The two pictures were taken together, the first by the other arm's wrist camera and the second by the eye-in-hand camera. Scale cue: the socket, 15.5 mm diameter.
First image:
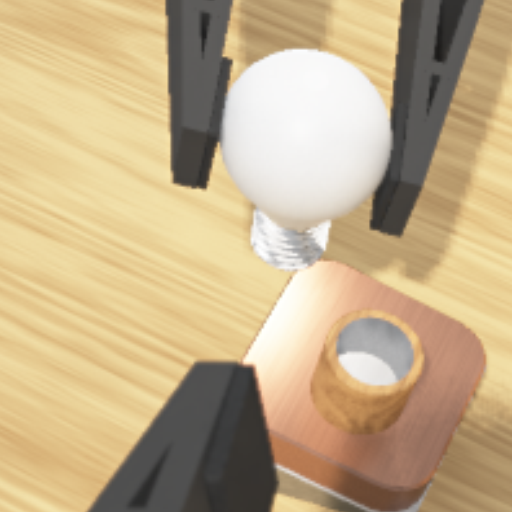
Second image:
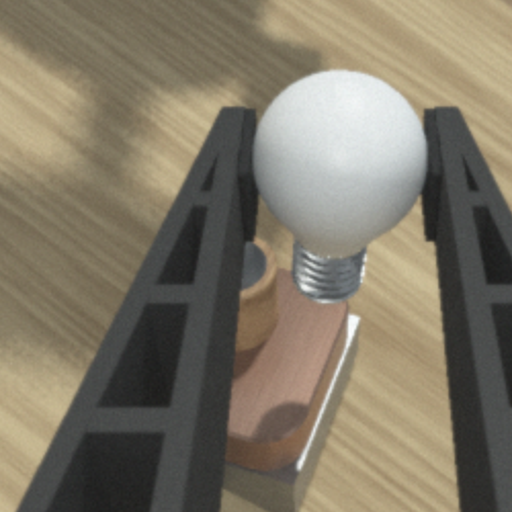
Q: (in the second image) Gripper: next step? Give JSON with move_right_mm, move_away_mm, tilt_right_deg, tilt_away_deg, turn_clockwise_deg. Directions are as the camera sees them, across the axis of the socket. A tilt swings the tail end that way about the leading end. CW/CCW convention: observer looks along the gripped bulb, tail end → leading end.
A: {"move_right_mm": -19.2, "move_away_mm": 14.7, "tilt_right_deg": -4, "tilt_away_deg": 1, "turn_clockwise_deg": 0}

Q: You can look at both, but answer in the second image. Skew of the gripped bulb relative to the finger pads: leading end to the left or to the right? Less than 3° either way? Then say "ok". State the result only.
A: left
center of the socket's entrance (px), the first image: [375, 351]
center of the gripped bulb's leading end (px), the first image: [288, 243]
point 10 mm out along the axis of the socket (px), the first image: [386, 324]
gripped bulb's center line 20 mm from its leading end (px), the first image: [299, 178]
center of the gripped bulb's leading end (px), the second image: [326, 277]
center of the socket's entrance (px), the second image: [230, 264]
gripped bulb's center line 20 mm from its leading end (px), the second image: [334, 205]
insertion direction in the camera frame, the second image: [-0.02, 0.74, 0.67]
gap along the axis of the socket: 11 mm
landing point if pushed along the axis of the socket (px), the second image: [326, 314]
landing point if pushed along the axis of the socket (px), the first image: [279, 274]
